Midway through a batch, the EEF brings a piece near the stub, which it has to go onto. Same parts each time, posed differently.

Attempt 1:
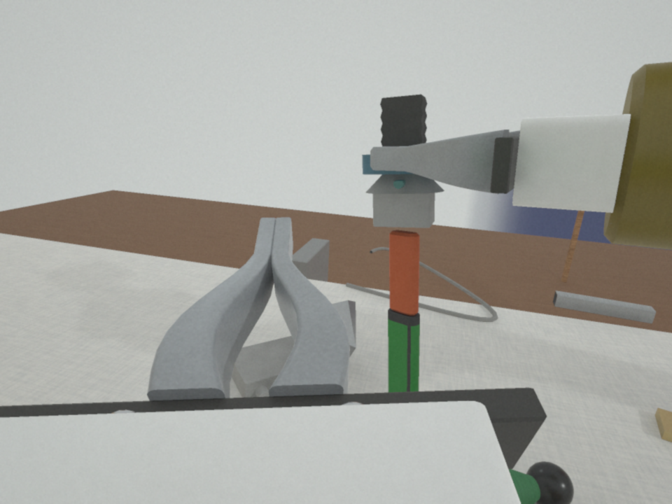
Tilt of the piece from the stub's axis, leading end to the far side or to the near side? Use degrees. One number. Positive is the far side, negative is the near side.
+1
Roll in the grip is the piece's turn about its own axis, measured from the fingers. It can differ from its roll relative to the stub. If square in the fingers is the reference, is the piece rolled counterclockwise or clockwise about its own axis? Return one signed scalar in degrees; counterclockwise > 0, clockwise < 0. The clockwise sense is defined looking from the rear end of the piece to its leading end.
+12
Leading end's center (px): (404, 223)

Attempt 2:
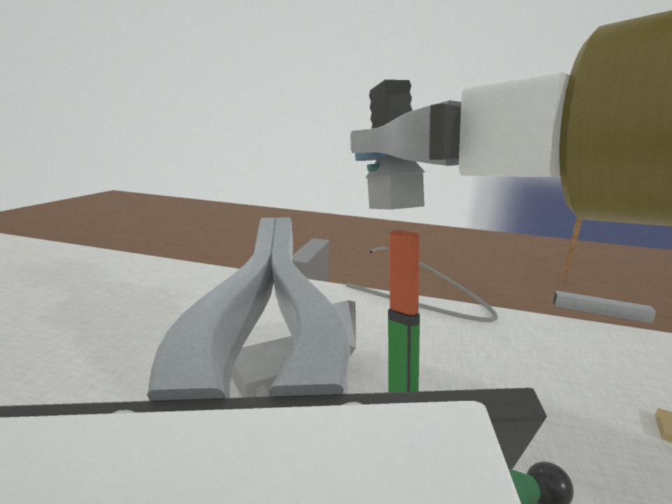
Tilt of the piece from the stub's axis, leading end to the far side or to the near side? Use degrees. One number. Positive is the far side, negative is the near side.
-4
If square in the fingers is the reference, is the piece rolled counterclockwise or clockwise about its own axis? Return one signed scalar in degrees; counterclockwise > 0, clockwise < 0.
-27
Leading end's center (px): (395, 207)

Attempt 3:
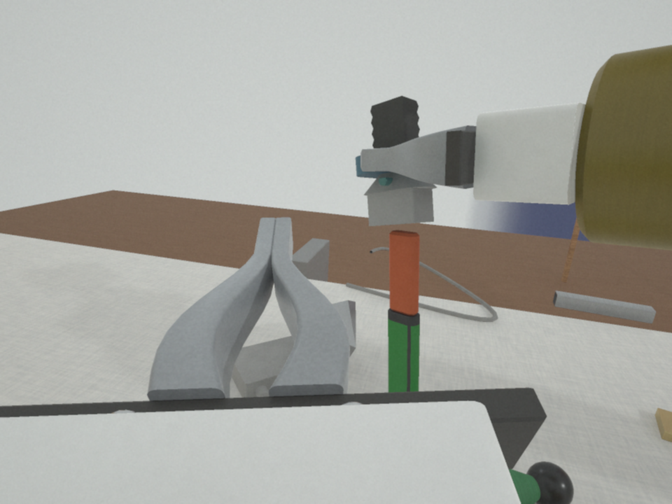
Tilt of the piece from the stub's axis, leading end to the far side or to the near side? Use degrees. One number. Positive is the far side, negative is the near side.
-10
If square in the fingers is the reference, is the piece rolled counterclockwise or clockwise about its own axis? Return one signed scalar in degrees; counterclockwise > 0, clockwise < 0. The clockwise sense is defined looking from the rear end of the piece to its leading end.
0
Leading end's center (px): (401, 224)

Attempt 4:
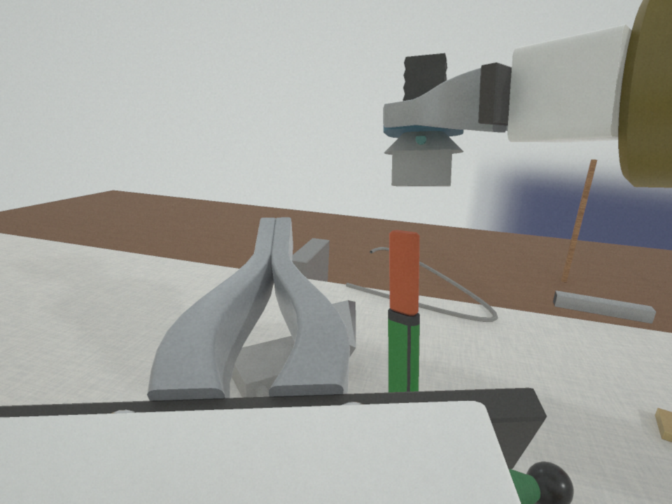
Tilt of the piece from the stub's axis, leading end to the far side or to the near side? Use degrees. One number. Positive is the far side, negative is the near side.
-5
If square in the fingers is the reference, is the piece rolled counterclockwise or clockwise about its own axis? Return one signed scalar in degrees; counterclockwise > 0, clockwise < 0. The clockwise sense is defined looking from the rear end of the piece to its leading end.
+28
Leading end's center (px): (421, 186)

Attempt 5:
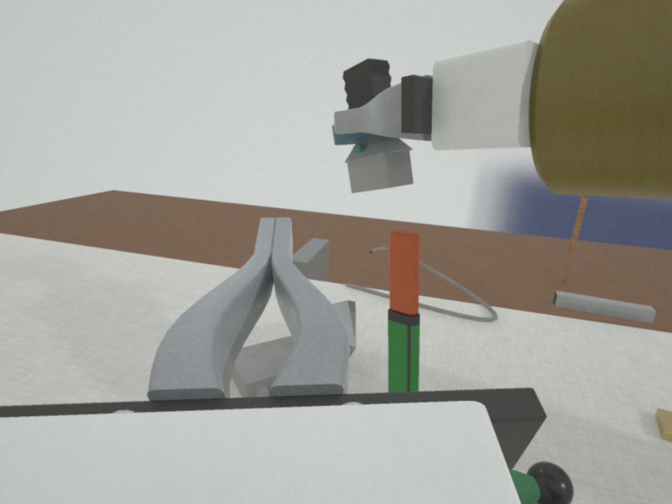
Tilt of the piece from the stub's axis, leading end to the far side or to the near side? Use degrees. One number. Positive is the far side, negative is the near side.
-4
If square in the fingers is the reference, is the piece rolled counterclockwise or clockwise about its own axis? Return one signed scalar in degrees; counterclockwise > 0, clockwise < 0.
-6
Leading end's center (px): (381, 188)

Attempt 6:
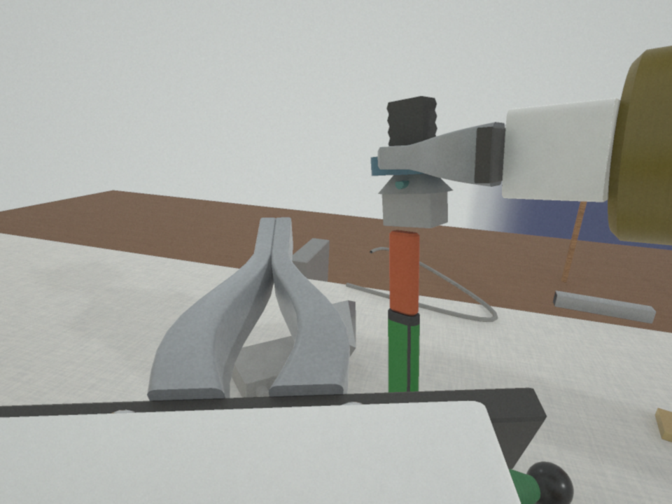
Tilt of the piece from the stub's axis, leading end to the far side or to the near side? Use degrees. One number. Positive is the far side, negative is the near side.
-1
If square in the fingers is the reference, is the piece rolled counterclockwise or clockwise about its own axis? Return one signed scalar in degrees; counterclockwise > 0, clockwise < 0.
0
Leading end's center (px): (415, 224)

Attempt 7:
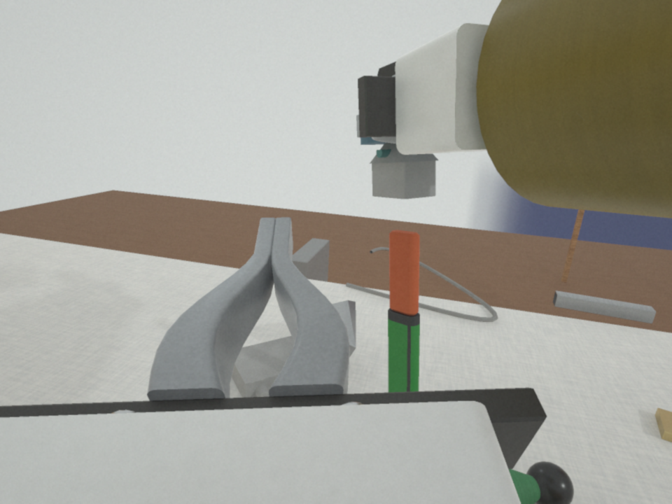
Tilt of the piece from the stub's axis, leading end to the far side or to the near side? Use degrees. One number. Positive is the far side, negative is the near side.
-1
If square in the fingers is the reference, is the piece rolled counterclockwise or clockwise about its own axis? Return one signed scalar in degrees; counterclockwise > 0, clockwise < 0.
+6
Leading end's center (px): (402, 196)

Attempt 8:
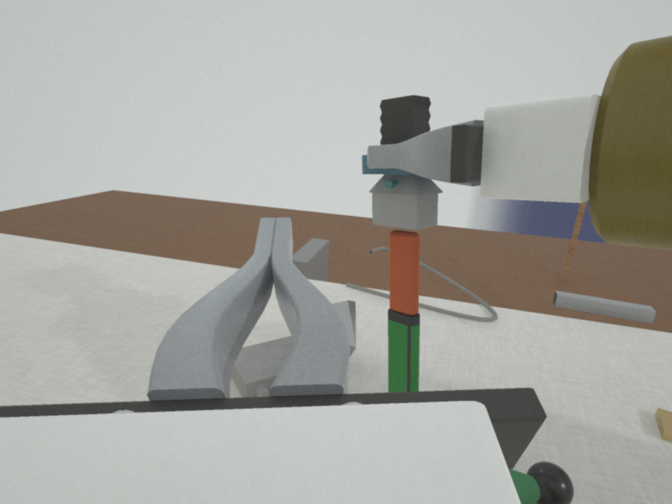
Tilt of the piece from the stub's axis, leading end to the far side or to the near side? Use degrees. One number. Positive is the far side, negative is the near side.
0
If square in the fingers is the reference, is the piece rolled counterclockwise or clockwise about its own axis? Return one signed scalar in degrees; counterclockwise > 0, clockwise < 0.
0
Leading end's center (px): (404, 224)
